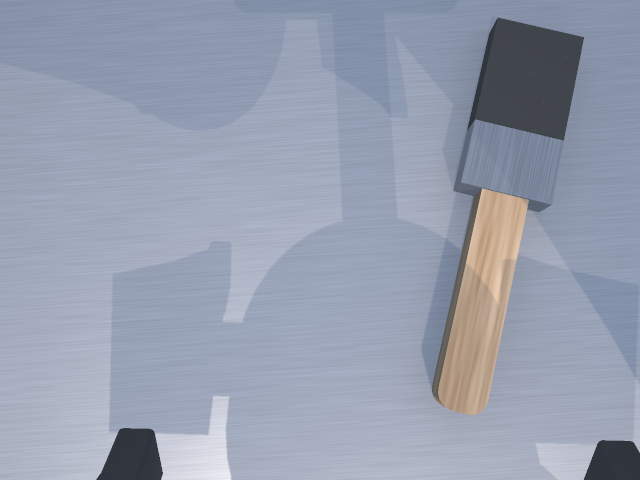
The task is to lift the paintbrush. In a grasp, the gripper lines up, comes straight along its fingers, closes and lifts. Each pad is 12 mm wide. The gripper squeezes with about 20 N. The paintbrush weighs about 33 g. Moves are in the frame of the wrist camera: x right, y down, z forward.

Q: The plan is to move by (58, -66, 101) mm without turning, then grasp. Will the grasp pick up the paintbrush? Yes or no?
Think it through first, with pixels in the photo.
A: Open fingertips: (383, 184) and (613, 188)
Their height above the table: 7 mm
Way in: clear.
The fingers overlap it by 11 mm from their tips.
Width at the pads: 36 mm
Once gripped, the pads press on it about 5° from head-on.
Weight: about 33 g
Center of mass: (502, 188)
The pads can hold that.
Answer: Yes

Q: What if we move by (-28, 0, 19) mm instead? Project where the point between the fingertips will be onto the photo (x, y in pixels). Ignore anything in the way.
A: (247, 426)

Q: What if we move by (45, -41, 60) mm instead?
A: (496, 253)

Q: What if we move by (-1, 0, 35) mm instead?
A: (355, 406)
